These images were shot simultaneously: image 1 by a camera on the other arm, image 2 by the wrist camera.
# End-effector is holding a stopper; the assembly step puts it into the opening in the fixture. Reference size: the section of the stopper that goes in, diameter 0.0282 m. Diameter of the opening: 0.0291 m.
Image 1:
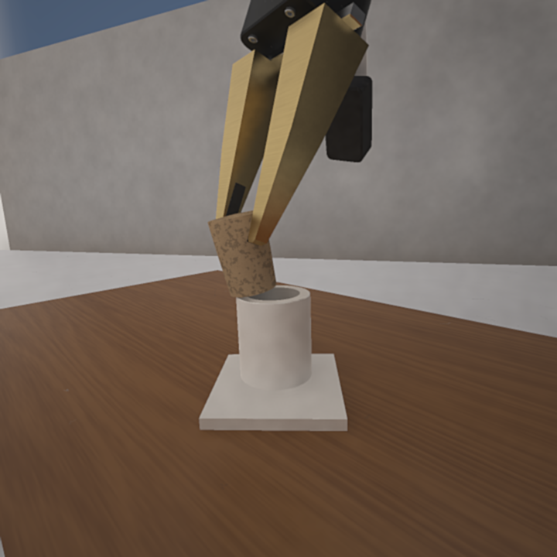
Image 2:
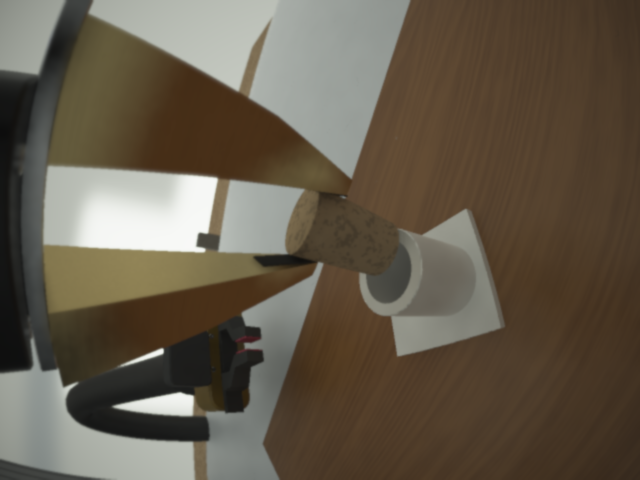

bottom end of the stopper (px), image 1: (253, 288)
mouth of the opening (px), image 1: (273, 293)
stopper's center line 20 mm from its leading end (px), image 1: (244, 253)
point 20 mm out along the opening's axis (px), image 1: (271, 256)
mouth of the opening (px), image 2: (387, 271)
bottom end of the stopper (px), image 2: (380, 248)
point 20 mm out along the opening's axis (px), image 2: (352, 266)
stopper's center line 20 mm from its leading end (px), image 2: (343, 234)
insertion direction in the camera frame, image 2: [0.83, 0.18, 0.53]
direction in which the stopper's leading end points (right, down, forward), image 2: [0.86, 0.31, 0.40]
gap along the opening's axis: 2.5 mm
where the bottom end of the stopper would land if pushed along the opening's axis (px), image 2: (384, 249)
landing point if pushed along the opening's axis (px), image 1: (253, 293)

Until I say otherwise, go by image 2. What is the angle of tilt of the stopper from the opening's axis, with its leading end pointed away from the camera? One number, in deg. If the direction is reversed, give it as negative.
-8.0

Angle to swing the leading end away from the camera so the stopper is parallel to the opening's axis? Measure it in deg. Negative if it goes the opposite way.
8.0

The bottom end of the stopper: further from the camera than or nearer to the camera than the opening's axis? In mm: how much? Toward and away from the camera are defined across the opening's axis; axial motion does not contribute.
further, 4.5 mm

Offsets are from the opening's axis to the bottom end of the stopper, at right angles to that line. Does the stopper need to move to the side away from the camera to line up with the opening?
No

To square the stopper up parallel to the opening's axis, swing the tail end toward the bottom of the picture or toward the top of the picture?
down

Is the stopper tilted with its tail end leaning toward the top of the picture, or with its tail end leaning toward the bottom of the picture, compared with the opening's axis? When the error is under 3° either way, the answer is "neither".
up

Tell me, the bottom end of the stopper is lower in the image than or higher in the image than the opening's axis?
higher

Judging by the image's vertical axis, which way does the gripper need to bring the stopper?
Down

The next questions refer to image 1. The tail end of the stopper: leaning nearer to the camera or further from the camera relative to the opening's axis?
nearer
